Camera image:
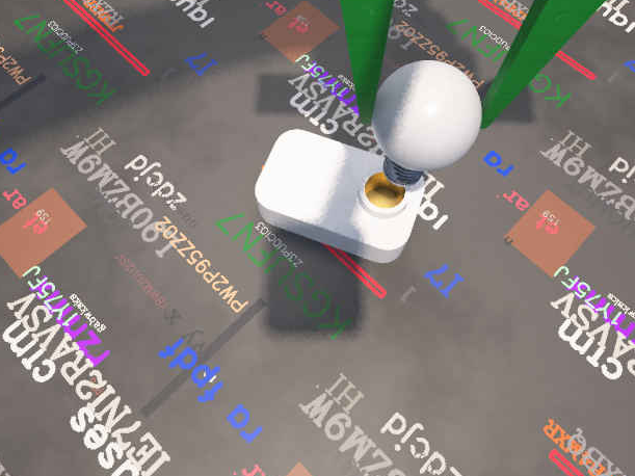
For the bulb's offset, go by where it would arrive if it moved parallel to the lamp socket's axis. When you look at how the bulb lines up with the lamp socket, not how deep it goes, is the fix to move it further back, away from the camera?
No
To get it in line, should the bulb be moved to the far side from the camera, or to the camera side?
To the camera side, 2 mm.
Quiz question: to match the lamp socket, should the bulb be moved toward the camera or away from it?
Toward it
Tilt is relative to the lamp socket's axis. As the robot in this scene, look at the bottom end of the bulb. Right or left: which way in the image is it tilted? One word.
left
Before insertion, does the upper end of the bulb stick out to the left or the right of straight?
right
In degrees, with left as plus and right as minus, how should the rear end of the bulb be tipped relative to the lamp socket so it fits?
+3°
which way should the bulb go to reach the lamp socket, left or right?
left
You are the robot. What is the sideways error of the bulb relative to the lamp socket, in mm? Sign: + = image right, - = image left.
+4 mm
